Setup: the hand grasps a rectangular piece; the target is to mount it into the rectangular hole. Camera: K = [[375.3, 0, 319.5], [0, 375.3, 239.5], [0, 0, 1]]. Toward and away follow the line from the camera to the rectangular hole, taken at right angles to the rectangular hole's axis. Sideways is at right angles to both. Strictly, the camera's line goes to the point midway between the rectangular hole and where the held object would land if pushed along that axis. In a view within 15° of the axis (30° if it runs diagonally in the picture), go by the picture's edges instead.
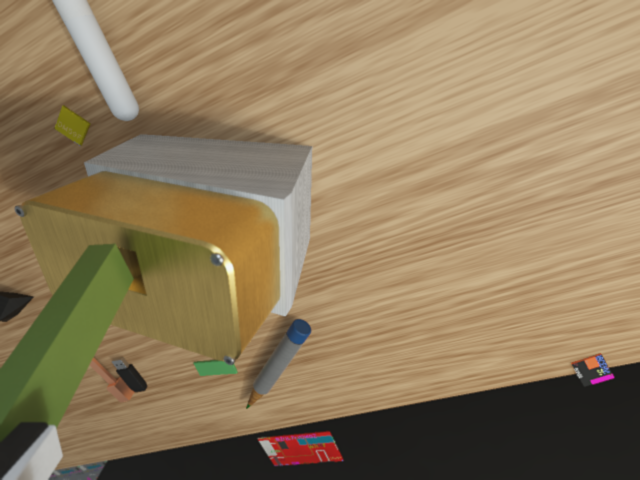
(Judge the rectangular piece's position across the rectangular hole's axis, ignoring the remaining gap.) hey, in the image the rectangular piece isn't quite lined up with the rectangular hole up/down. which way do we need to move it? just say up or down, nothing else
down
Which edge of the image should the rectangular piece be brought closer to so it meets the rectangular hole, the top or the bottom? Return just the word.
bottom
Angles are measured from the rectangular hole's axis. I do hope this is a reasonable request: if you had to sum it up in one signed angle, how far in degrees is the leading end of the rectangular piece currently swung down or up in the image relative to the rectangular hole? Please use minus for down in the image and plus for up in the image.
+20°
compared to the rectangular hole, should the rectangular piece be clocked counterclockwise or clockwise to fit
clockwise
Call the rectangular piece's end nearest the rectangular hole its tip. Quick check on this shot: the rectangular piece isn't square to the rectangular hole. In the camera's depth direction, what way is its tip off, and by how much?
Away from the camera, 12°
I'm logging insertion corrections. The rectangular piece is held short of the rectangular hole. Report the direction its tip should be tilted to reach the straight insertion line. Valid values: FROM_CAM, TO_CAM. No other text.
TO_CAM
